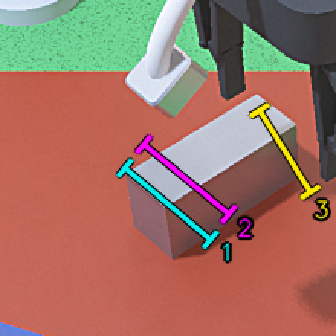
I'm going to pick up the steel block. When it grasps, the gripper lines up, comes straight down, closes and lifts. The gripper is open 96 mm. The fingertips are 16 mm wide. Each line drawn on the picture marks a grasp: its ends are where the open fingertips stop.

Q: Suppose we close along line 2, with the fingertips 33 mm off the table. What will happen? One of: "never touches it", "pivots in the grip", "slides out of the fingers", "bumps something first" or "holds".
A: pivots in the grip
